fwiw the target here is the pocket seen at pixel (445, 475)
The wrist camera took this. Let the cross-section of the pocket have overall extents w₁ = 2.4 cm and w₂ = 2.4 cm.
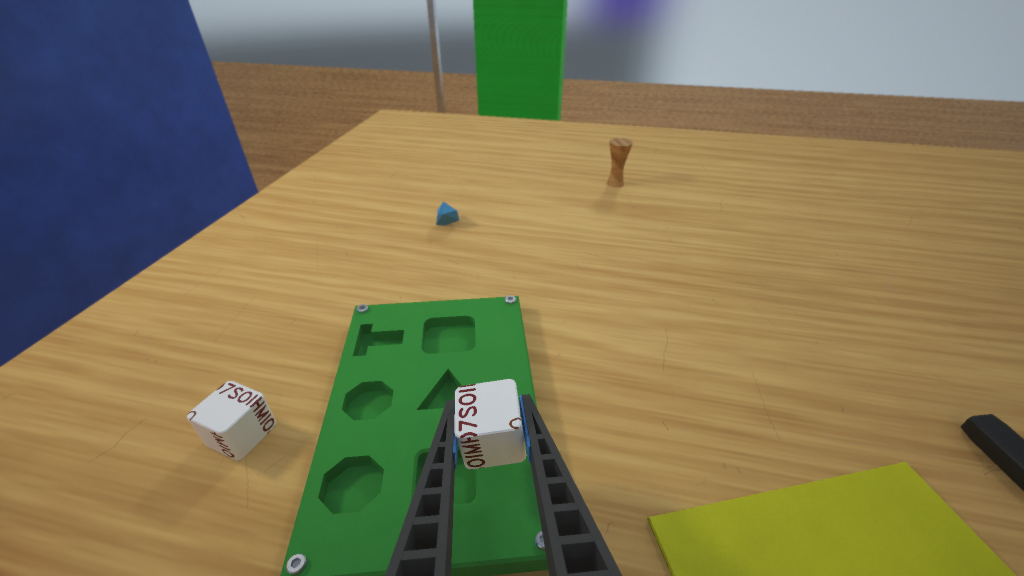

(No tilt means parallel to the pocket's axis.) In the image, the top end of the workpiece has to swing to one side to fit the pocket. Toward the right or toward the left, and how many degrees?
Toward the right, 6°

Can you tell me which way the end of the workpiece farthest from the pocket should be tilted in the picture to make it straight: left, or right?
Right

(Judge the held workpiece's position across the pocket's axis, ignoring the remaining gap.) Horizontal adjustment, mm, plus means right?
-20.5 mm

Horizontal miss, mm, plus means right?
20.5 mm
